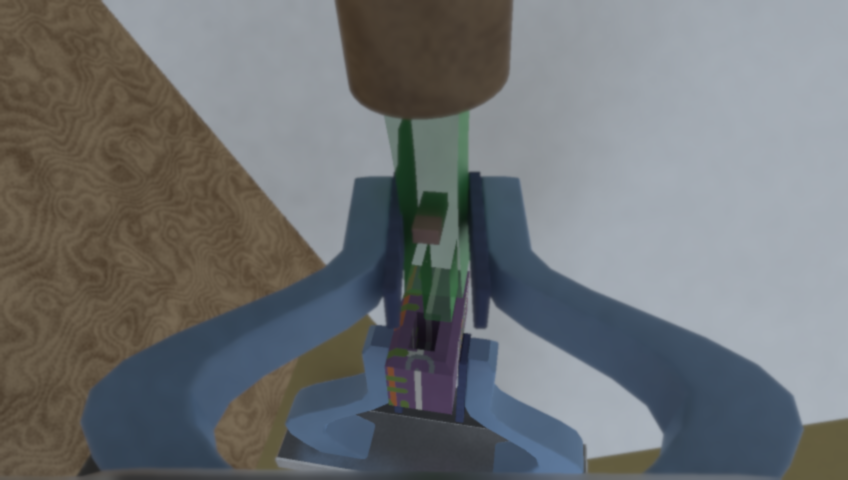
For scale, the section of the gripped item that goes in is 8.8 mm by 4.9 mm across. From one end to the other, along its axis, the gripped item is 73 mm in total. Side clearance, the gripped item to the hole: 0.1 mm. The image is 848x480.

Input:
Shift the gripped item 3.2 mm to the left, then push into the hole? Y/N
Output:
No. Tilt the gripped item's rear end 2° to the right, pivoting on its tip. Then make that move, and slide it straight in.
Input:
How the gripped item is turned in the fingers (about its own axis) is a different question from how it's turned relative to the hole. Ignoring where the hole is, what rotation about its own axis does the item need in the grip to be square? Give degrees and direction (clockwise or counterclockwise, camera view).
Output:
10° counterclockwise
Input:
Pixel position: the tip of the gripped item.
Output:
(441, 302)
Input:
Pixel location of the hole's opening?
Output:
(425, 331)
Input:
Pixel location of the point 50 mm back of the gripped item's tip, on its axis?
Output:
(427, 43)
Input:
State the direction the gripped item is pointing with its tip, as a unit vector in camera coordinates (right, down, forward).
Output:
[0.06, 0.73, 0.69]
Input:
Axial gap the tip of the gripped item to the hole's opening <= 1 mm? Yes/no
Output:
No
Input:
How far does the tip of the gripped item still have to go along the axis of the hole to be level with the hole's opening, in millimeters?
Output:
9.2 mm
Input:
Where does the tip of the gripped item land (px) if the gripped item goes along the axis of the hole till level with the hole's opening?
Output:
(441, 332)
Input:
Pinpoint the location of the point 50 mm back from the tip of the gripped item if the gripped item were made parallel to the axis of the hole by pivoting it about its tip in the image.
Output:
(444, 45)
